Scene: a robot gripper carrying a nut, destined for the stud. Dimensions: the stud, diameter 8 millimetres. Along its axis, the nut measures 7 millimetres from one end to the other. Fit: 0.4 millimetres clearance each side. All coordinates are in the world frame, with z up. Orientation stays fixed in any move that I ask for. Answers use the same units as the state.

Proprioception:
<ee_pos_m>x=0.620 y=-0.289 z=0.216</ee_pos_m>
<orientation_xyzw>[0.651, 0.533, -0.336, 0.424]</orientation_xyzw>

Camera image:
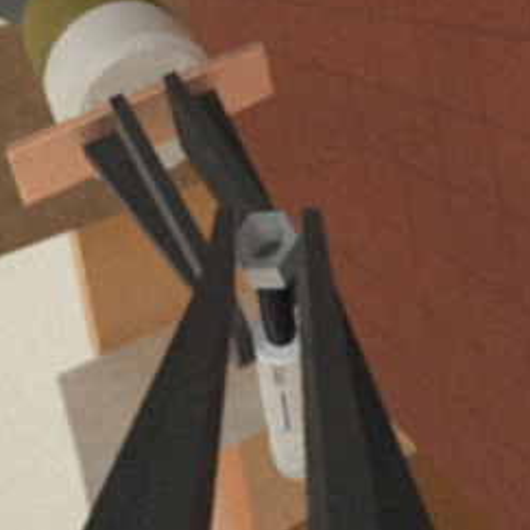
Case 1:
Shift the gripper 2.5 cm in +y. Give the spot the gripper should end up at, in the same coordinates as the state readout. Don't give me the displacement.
x=0.620 y=-0.264 z=0.216
